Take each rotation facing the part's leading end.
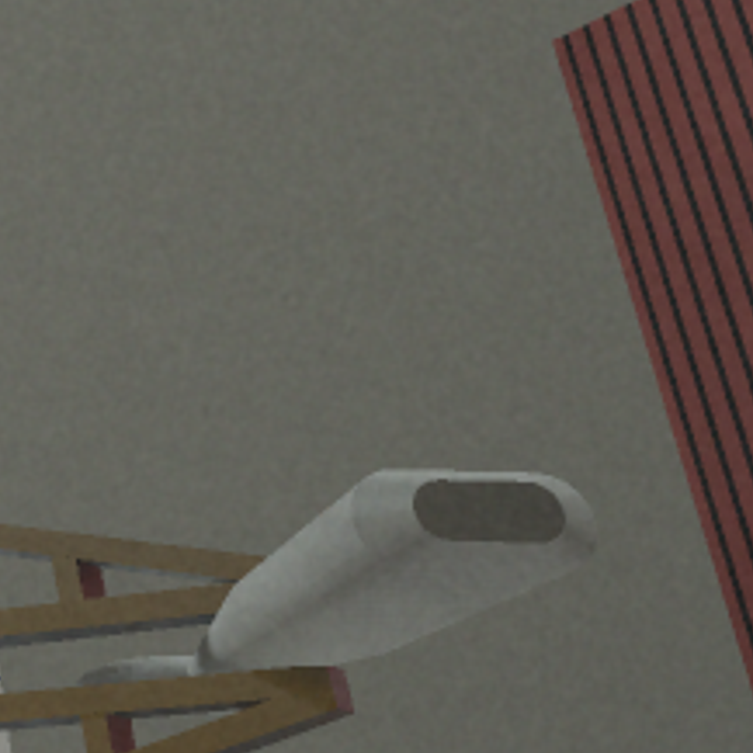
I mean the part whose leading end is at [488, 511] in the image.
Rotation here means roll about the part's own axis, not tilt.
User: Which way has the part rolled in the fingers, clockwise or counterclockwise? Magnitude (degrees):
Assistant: Clockwise, 4.9°
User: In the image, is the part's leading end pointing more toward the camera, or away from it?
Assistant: Toward
